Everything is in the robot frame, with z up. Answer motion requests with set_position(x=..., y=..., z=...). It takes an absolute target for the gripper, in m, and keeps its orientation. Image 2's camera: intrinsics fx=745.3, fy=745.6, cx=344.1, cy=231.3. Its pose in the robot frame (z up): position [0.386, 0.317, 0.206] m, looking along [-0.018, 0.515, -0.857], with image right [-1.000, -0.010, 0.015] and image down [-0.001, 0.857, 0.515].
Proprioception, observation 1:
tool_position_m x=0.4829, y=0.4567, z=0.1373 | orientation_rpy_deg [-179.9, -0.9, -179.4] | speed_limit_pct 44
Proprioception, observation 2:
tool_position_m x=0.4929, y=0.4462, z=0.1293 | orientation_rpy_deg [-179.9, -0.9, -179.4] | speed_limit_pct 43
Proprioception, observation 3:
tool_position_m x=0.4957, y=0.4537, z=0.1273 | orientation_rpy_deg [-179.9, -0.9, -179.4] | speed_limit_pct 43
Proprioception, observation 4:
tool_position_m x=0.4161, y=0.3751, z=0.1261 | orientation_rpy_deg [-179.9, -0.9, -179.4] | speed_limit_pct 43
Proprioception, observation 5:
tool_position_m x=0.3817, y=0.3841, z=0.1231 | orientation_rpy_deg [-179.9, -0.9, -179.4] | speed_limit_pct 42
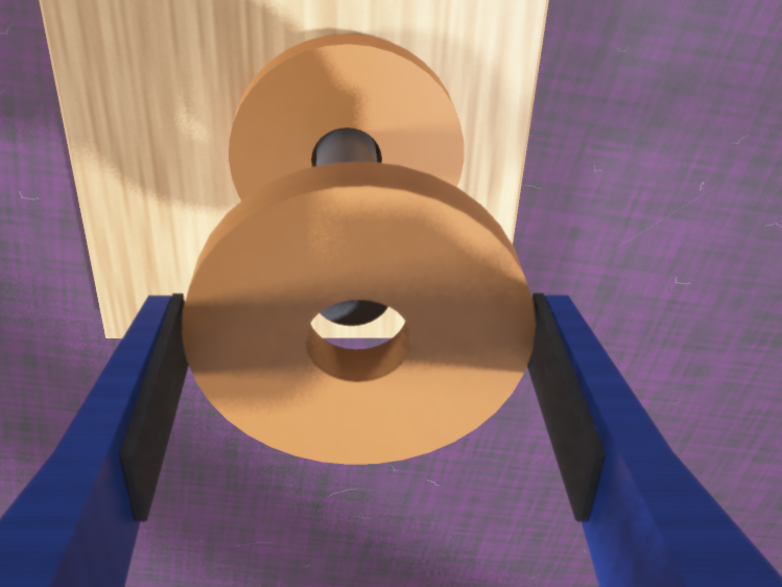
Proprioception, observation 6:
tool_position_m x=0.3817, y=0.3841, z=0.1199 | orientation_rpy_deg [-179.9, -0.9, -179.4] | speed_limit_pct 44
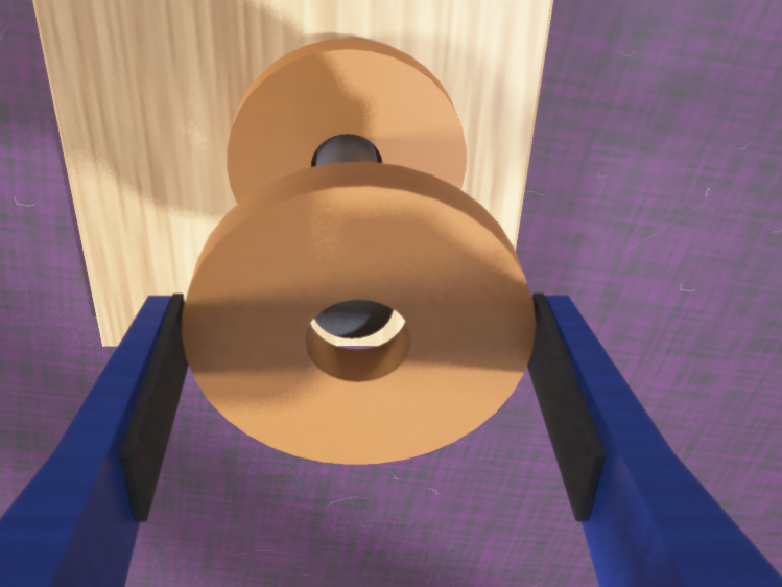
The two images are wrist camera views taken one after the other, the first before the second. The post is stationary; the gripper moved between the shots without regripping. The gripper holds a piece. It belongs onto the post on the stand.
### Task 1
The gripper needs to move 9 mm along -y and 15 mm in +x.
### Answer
set_position(x=0.3967, y=0.3751, z=0.1199)
